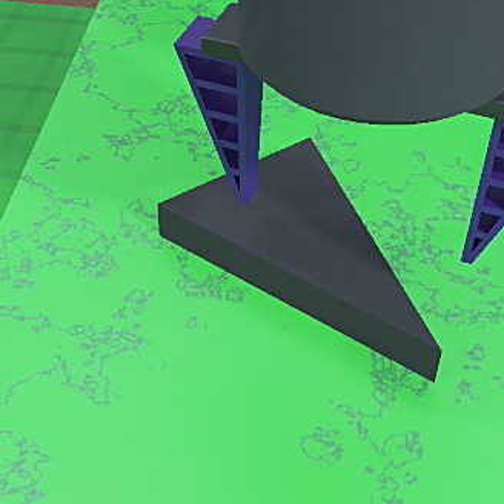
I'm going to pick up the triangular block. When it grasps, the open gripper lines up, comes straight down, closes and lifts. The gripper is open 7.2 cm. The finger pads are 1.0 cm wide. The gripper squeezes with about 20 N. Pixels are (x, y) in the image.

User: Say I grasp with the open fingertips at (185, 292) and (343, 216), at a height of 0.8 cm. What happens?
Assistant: A finger hits the triangular block on the way in.
